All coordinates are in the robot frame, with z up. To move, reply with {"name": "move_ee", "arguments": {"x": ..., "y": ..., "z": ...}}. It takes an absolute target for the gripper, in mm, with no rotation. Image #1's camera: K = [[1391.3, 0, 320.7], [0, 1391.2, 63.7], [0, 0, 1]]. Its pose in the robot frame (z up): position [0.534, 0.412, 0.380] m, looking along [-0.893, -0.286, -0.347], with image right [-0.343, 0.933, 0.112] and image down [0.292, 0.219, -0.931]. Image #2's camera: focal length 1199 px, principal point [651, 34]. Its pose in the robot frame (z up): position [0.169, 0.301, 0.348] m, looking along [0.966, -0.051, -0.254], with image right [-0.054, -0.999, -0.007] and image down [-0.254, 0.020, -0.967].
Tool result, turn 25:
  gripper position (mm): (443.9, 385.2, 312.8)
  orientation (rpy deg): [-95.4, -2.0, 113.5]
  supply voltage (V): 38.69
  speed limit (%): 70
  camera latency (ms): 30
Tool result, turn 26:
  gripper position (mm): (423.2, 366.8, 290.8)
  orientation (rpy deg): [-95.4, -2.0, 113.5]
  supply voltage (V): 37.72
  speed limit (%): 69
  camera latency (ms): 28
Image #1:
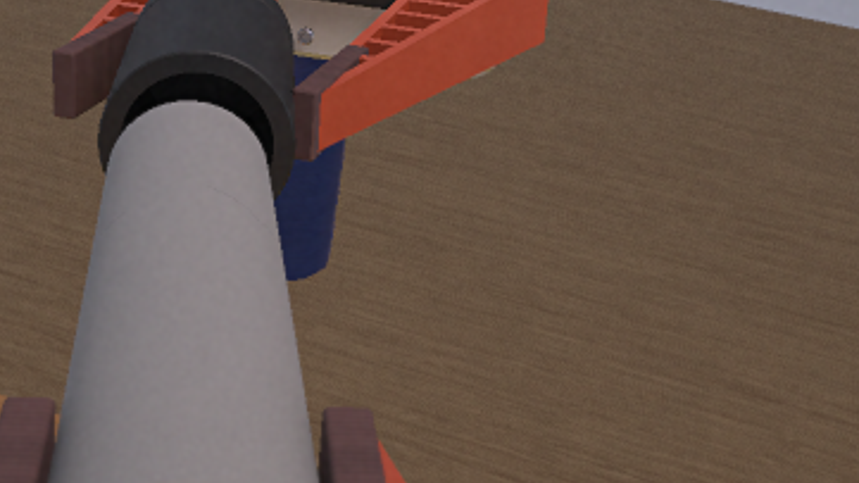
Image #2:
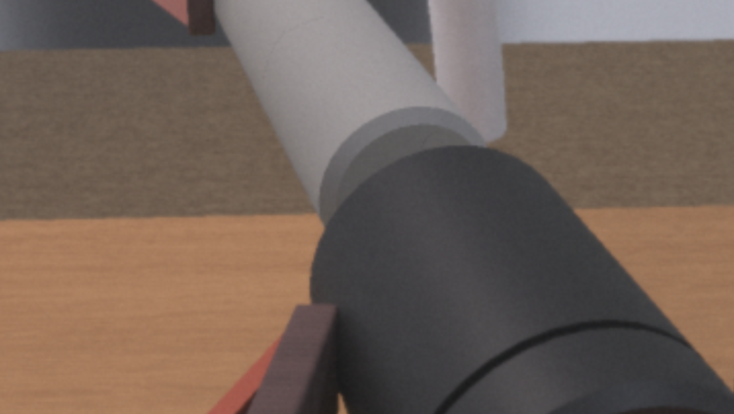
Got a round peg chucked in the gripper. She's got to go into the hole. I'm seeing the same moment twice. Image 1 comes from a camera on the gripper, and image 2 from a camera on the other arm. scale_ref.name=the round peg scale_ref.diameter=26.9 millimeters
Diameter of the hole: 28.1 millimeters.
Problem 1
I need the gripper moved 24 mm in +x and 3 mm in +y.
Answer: {"name": "move_ee", "arguments": {"x": 447.2, "y": 369.8, "z": 290.8}}
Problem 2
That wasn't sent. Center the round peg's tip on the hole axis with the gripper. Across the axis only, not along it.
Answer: {"name": "move_ee", "arguments": {"x": 423.2, "y": 367.3, "z": 288.4}}
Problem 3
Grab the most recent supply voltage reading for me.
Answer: 37.72 V
